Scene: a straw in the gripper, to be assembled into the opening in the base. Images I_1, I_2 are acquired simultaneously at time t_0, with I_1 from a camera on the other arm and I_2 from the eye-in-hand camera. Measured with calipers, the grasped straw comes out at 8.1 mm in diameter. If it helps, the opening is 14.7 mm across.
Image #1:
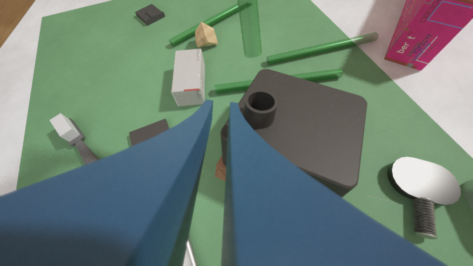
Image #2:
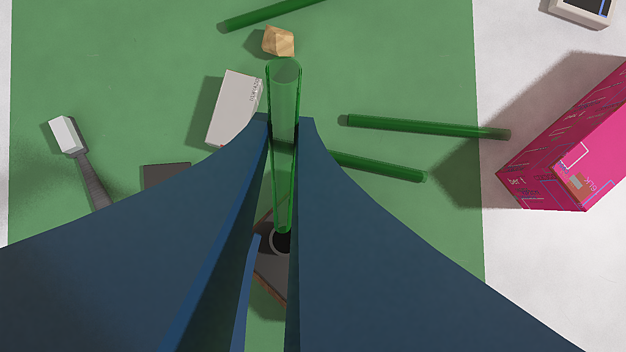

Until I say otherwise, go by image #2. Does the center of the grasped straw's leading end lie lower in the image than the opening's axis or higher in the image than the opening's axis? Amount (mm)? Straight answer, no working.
Higher, 6.5 mm
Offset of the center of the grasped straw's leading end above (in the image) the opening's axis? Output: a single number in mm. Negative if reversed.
6.5
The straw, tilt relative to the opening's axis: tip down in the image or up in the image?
Down
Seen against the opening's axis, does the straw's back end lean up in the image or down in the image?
Up
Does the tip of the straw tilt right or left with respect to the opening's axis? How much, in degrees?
Right, 5 degrees
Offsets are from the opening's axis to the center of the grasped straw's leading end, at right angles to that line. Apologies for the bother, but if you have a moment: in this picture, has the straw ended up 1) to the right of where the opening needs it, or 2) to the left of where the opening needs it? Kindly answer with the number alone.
2
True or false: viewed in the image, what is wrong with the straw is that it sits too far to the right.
False
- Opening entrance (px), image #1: (261, 100)
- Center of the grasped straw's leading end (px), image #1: (253, 54)
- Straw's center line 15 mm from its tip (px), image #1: (249, 18)
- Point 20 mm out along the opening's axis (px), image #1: (266, 70)
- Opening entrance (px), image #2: (286, 239)
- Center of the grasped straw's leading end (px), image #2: (282, 225)
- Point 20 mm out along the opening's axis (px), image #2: (290, 239)
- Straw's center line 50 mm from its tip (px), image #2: (282, 183)
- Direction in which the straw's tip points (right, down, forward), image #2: [-0.07, 0.41, 0.91]
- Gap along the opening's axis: 25.0 mm
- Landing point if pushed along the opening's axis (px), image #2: (277, 227)
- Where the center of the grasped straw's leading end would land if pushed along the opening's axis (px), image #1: (249, 94)
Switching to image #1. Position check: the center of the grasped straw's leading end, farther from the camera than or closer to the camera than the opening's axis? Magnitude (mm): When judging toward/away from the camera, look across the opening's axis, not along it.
Farther, 3.9 mm
